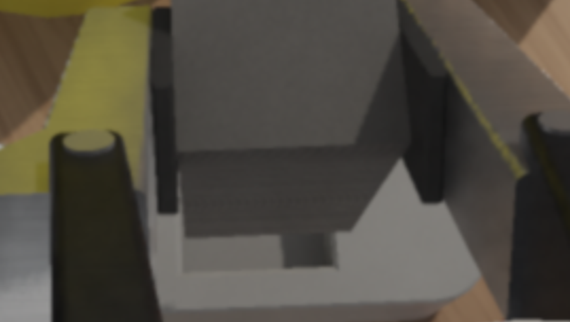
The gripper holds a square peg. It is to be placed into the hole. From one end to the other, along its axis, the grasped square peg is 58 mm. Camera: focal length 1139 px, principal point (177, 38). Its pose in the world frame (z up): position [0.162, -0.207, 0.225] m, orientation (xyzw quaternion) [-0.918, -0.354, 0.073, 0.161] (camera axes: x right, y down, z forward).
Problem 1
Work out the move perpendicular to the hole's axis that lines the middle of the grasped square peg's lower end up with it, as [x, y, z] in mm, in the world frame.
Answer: [-0.7, 0.6, 0.0]

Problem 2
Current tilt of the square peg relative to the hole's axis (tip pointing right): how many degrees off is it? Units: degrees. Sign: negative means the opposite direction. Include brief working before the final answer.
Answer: Tip at (262, 154)
50 mm back along its center line: (281, 58)
If it were straight, that would be at (282, 55)
The difference has a component of 1.1 px left
At about 7.92 px/mm, that's 1.1 / 7.92 = 0.1 mm
Its rear end leans asin(0.1 / 50) = 0° that way
Answer: 0

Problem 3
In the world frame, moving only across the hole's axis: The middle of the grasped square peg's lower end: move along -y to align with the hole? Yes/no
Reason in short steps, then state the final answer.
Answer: Move right ≈ -0.1 mm, along [0.74, 0.67, 0.00]
Move down in the image ≈ -0.9 mm, along [0.67, -0.74, 0.00]
y: -0.1 × 0.67 + -0.9 × -0.74 = 0.6 mm
Answer: no

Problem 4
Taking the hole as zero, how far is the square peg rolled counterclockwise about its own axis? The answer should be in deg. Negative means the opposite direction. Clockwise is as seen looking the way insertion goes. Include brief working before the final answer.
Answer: Across its tip, its midline runs from (181, 157) to (343, 151)
Matched to the hole, that would run from (181, 157) to (343, 151)
So it's rolled about 0°
Answer: 0

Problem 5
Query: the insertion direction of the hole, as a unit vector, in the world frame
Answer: [0.00, 0.00, -1.00]

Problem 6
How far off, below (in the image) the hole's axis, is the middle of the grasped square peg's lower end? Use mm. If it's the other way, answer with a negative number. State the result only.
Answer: +0.9
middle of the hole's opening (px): (253, 194)
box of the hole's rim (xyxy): [176, 120, 333, 272]
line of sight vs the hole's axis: 13°
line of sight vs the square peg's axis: 14°
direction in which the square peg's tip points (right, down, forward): [0.02, 0.34, 0.94]
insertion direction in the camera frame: [0.02, 0.35, 0.94]

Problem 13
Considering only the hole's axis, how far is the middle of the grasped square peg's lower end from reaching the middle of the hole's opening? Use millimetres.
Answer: Can't tell exactly from nearly end-on: roughly 28 to 52 mm. A side view would help.
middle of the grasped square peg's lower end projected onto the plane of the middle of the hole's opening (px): (253, 199)
